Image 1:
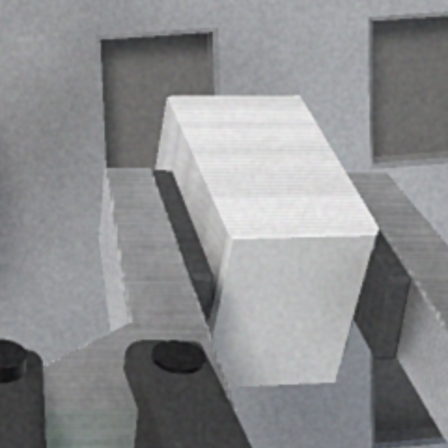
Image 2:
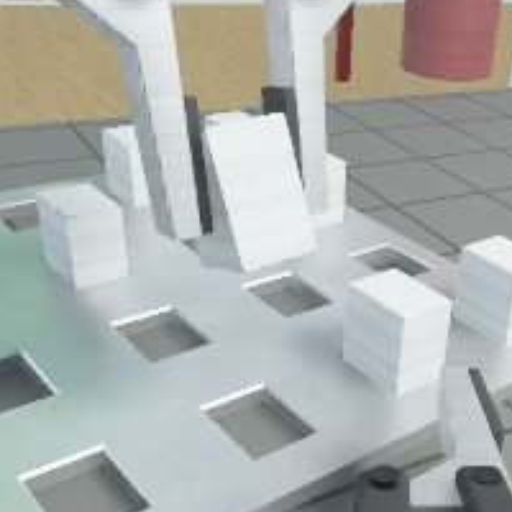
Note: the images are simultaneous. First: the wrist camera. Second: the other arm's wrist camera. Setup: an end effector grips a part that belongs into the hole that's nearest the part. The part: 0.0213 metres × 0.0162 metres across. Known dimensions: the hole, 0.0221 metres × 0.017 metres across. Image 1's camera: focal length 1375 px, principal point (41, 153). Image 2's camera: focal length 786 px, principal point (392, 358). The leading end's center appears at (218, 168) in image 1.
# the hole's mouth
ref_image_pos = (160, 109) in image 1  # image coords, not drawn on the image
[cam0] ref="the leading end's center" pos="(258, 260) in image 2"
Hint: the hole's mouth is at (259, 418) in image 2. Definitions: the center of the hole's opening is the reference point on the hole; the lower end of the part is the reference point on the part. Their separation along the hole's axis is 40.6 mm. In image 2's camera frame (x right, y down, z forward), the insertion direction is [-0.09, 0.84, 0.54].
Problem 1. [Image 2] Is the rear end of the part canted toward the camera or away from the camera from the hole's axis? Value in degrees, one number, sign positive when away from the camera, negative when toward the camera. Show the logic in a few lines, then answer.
If it were straight, the part would be seen about 64° from end-on
It's seen about 81° from end-on
Its rear end leans 81 - 64 = 17° away from the camera, so its leading end points toward the camera
=> 17
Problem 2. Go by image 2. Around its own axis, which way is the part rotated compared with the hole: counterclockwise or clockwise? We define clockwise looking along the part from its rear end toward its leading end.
Clockwise
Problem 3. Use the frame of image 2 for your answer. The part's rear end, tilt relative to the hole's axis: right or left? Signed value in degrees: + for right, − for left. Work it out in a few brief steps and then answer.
Leading end at (258, 260)
20 mm back along its center line: (232, 162)
If it were straight, that would be at (258, 165)
The difference has a component of 26.3 px left
At about 5.24 px/mm, that's 26.3 / 5.24 = 5.0 mm
Its rear end leans asin(5.0 / 20) = 14° that way, so its leading end points right
=> -14
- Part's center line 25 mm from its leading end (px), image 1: (280, 300)
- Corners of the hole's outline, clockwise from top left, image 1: (100, 40), (213, 32), (217, 176), (107, 185)
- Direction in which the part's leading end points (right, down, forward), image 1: [-0.16, -0.55, 0.82]
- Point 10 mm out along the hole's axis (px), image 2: (259, 383)
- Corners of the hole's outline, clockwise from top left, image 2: (202, 408), (263, 384), (317, 429), (255, 457)
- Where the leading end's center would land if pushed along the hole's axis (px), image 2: (259, 418)
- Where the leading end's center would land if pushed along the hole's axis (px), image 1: (160, 109)
